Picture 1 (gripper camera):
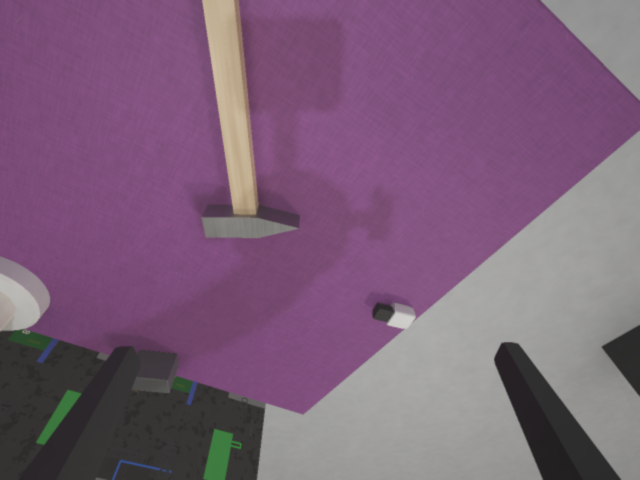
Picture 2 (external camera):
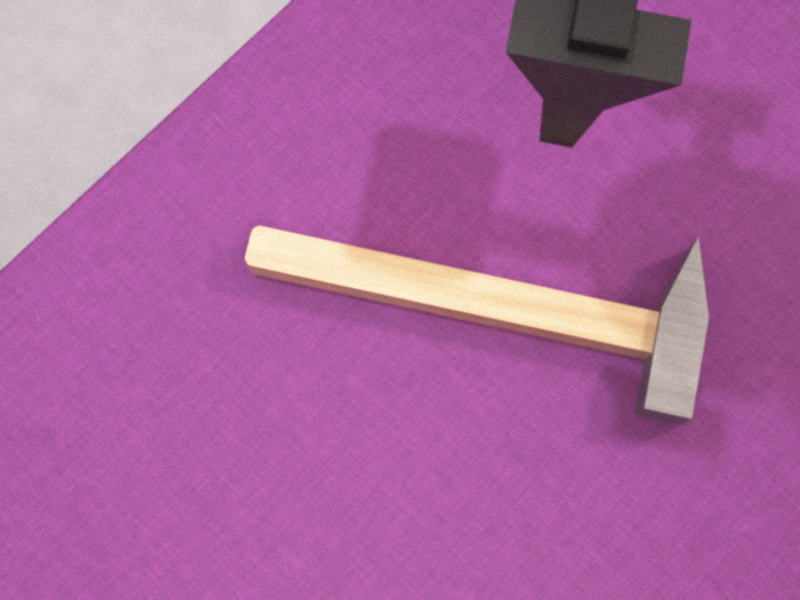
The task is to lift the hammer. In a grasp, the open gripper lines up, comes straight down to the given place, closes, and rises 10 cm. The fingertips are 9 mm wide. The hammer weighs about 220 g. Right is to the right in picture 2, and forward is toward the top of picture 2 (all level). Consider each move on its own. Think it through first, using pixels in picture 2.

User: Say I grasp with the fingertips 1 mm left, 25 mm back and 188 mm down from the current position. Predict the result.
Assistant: Open fingertips: (497, 348) and (539, 122)
Their height above the table: 9 mm
Way in: clear.
The fingers overlap it by 6 mm from their tips.
Width at the pads: 23 mm
Once gripped, the pads press on it about 15° from head-on.
Weight: about 220 g
Center of mass: (645, 338), 62 mm horizontally from the middle of where it's gripped
That's more twist than the pads can resist.
Answer: It swings in the fingers, since they grip too far from its center of mass.

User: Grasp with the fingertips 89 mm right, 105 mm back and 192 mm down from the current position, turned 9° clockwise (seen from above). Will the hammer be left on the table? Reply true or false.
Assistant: Open fingertips: (696, 533) and (767, 304)
Their height above the table: 5 mm
Way in: clear.
Between the pads: nothing. They close 14 mm to the side of it.
Answer: true
